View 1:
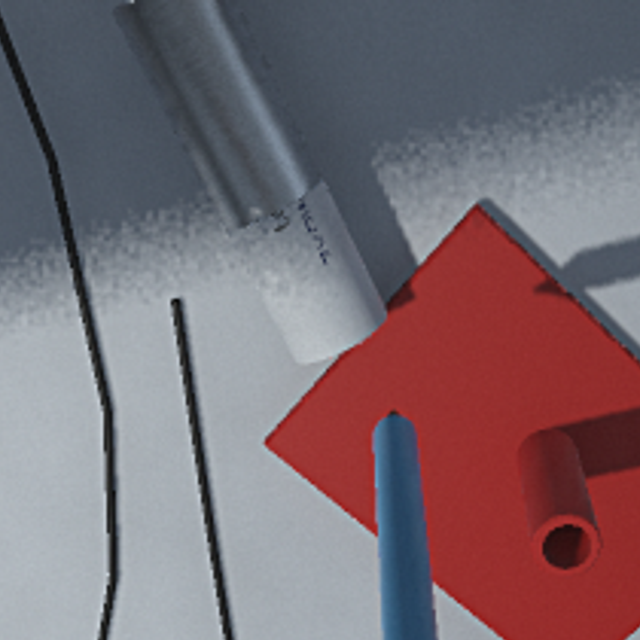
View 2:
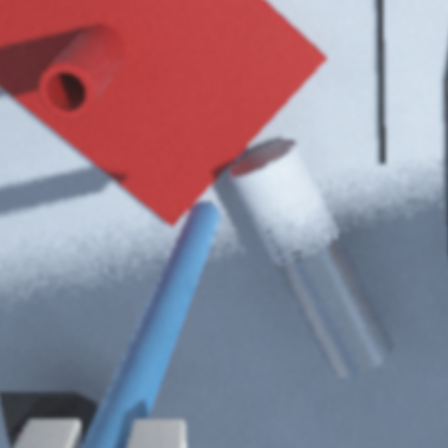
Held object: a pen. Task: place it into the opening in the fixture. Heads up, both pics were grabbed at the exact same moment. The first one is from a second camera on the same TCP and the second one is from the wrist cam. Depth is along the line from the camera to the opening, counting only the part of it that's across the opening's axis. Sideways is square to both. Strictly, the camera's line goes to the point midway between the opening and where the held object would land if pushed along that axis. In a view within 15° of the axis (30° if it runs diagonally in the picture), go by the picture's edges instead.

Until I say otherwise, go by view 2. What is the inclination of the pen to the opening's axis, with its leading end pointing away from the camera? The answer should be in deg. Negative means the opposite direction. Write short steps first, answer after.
Leading end at (210, 201)
50 mm back along its center line: (177, 280)
If it were straight, that would be at (186, 290)
The difference has a component of 4.8 px toward the camera
At about 4.44 px/mm, that's 4.8 / 4.44 = 1.1 mm
Its rear end leans asin(1.1 / 50) = 1° that way, so its leading end points away from the camera
Answer: +1
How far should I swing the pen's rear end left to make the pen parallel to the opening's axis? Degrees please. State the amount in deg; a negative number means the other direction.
-3
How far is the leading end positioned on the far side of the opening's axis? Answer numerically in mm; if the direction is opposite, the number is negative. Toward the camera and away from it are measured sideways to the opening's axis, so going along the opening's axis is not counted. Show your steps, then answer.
View 2: leading end at (210, 201), opening at (66, 91)
View 1: leading end at (393, 411), opening at (566, 547)
Let g be the gap along the axis, d the offset away from view 2's camera, and s the offset to the right in view 2
s ≈ 41.9 mm
In view 2 it looks -2.1 mm out along the axis: 0.34 g + 0.91 d - 0.23 s = -2.1
In view 1 it looks -30.8 mm out along the axis: 0.45 g - 0.65 d - 0.61 s = -30.8
Solving: g = 0.2 mm, d = 8.2 mm
Answer: +8.2
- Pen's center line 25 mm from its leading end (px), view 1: (397, 472)
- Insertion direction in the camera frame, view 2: [0.05, -0.47, 0.88]
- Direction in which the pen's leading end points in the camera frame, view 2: [0.08, -0.43, 0.90]
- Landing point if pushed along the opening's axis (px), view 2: (210, 201)
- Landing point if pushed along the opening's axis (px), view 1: (393, 410)
